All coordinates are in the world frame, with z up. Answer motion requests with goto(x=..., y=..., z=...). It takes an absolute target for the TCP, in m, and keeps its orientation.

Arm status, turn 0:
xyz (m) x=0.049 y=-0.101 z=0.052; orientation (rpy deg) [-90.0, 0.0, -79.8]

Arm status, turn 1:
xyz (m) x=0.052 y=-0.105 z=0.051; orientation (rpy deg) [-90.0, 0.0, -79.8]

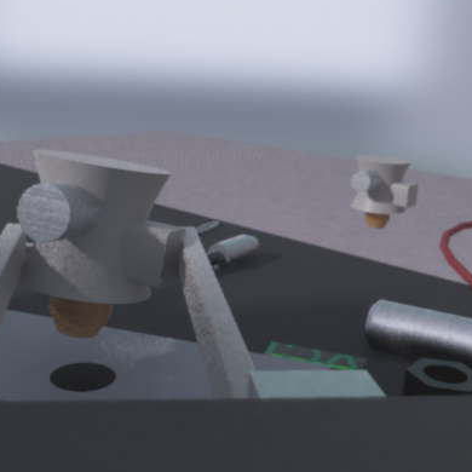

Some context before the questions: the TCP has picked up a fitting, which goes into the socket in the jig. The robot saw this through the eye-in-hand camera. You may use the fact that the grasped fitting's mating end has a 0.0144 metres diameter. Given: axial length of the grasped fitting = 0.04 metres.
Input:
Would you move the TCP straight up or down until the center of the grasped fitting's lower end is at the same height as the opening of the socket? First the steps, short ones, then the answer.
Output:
Now at x=0.052 y=-0.105 z=0.051
Move by x=0.000 y=0.000 z=-0.011
x: 0.052 + 0.000 = 0.052
y: -0.105 + 0.000 = -0.105
z: 0.051 - 0.011 = 0.040
Answer: goto(x=0.052, y=-0.105, z=0.040)
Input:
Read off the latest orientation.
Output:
[-90.0, 0.0, -79.8]
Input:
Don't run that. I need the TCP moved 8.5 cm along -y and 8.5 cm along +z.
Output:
goto(x=0.052, y=-0.190, z=0.136)
